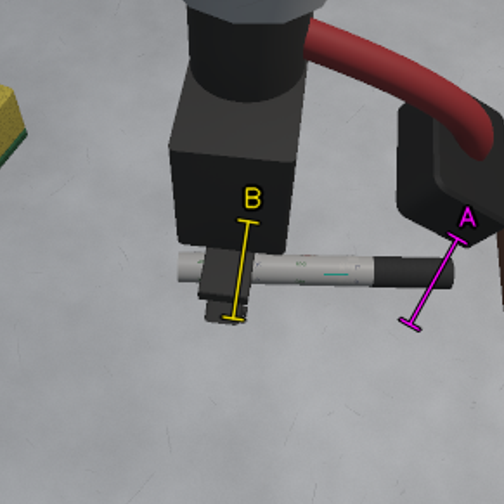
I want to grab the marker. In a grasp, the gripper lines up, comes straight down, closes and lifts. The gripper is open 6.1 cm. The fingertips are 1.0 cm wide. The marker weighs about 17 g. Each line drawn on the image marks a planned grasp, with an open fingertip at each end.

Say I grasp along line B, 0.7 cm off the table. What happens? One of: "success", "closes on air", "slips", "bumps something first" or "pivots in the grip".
success
